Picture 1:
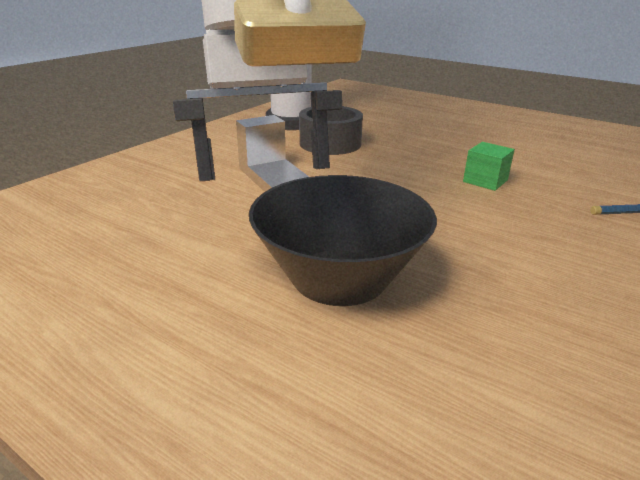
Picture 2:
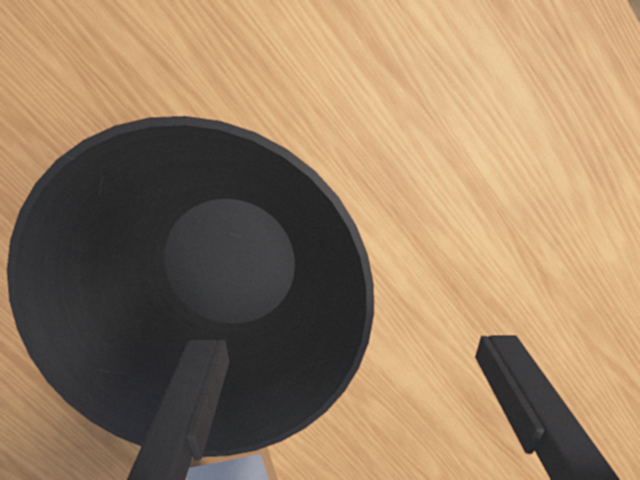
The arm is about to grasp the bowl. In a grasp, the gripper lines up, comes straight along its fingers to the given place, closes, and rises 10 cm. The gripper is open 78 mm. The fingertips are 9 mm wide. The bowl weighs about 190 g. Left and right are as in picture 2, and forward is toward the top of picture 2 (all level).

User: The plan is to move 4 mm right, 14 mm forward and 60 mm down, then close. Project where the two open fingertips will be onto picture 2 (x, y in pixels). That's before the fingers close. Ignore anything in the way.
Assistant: (265, 255) and (430, 252)

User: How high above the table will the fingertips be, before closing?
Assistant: 53 mm

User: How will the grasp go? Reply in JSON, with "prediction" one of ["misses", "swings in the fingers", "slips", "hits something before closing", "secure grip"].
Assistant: {"prediction": "swings in the fingers"}
